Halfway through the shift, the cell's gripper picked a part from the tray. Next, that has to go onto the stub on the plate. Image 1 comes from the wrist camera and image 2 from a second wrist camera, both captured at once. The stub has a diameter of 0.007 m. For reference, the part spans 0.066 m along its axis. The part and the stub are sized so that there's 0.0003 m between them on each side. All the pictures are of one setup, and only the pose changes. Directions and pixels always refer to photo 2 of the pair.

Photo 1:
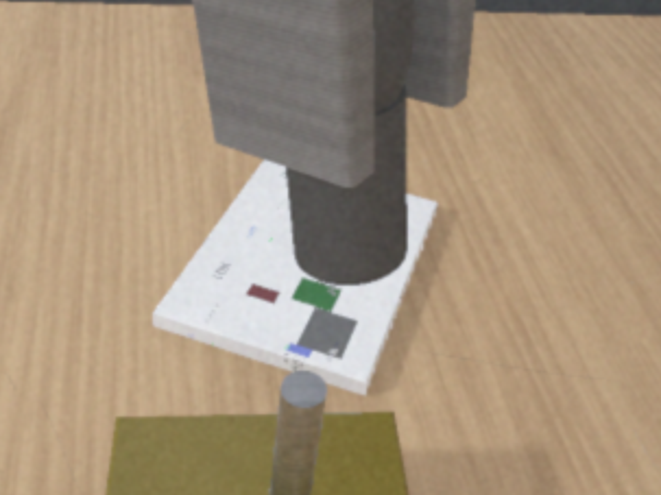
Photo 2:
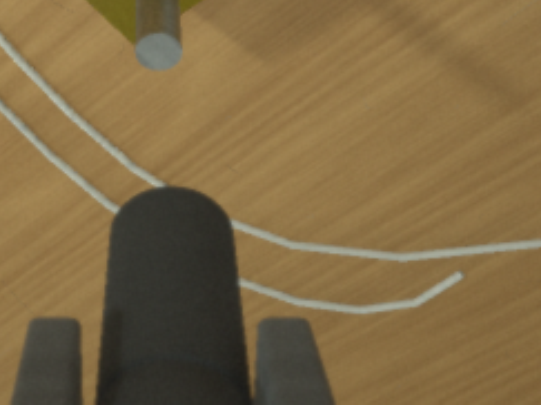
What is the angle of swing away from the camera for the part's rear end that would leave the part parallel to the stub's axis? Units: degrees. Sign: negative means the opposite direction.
+10

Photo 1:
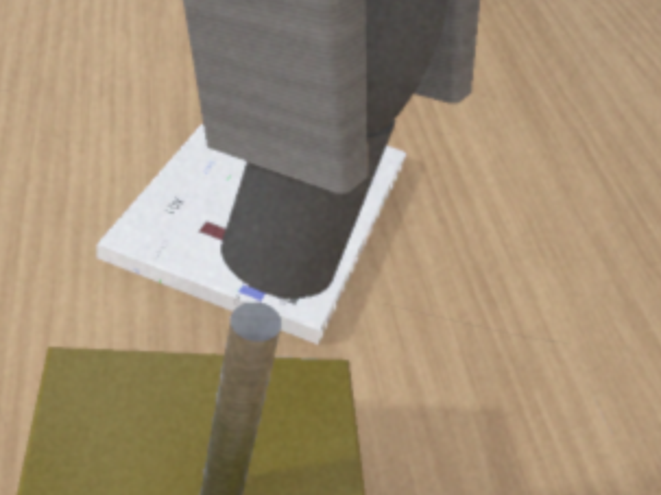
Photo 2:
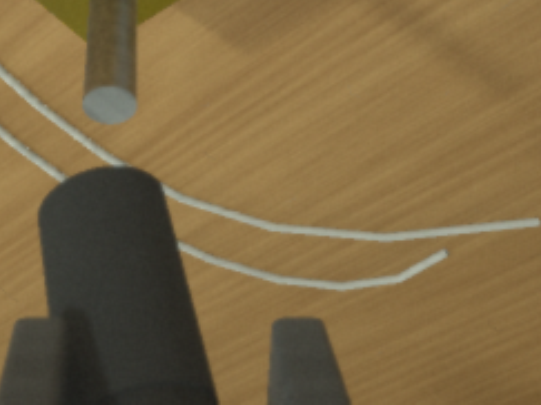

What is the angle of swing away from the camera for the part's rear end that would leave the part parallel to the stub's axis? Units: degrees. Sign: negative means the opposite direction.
0

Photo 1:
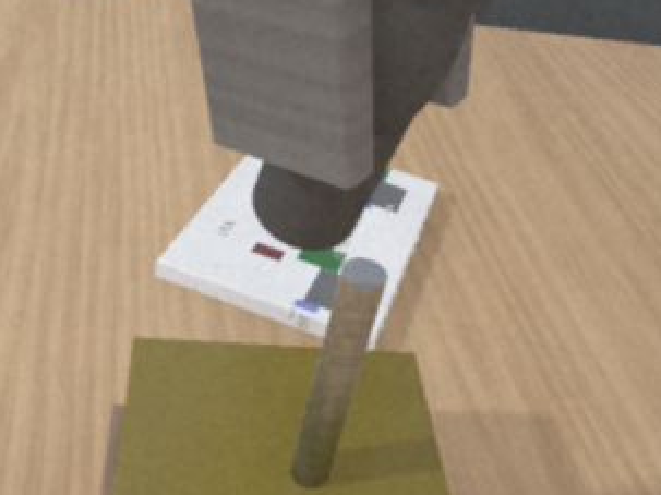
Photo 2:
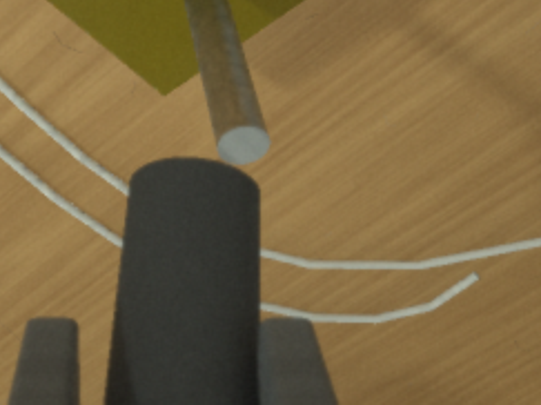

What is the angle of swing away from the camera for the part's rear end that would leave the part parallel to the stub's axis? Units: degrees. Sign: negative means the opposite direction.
-12

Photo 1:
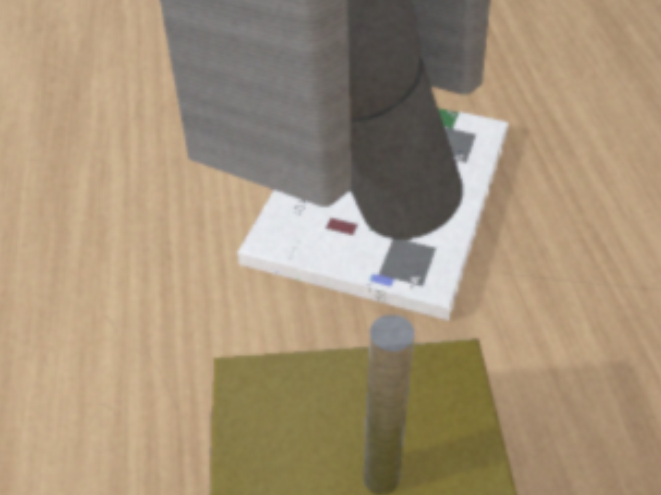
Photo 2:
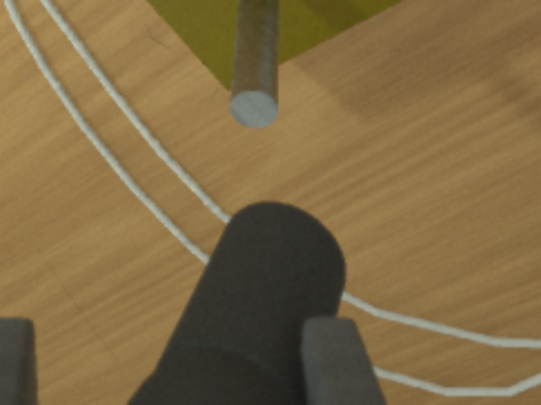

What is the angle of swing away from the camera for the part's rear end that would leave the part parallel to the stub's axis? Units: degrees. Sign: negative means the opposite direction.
+14

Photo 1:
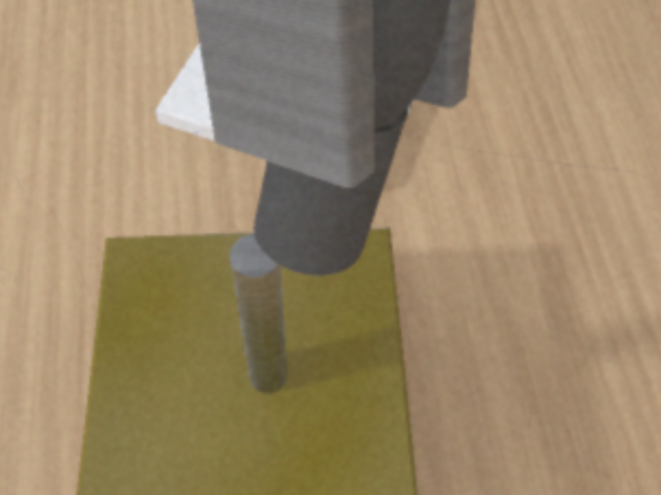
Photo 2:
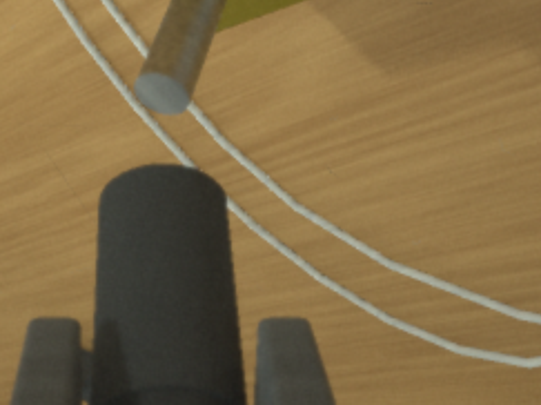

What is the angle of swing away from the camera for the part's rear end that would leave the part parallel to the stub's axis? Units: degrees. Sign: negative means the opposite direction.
+5

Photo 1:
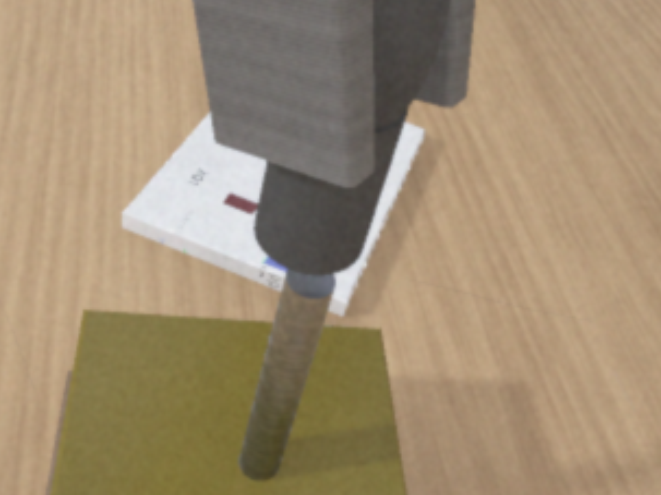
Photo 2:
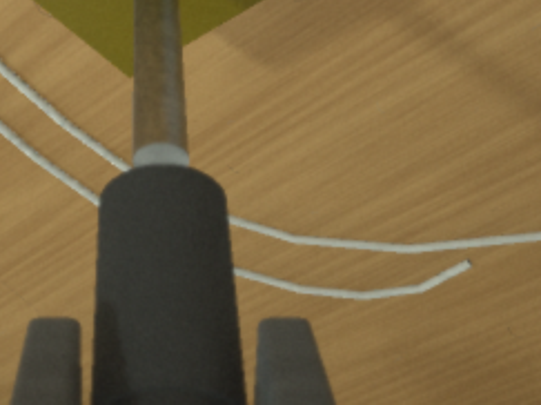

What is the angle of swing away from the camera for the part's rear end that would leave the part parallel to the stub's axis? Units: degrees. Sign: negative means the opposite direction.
0
